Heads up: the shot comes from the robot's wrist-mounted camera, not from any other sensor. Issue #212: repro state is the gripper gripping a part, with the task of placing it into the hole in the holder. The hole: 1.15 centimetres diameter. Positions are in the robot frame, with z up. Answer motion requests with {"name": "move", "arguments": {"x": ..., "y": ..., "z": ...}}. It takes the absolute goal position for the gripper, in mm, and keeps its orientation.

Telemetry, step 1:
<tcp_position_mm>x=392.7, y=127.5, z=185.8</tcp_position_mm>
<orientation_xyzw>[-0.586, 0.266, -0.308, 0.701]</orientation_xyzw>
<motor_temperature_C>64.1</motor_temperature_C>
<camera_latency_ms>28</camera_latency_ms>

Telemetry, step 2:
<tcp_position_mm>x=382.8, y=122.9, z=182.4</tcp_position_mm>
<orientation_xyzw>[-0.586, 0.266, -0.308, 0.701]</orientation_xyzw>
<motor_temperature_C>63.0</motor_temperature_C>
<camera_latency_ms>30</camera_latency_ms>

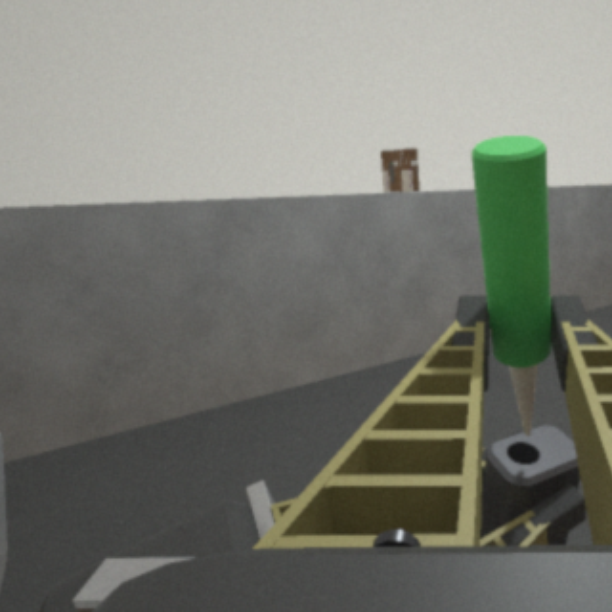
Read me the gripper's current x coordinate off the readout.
382.8 mm

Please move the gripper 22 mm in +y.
{"name": "move", "arguments": {"x": 382.8, "y": 144.9, "z": 182.4}}
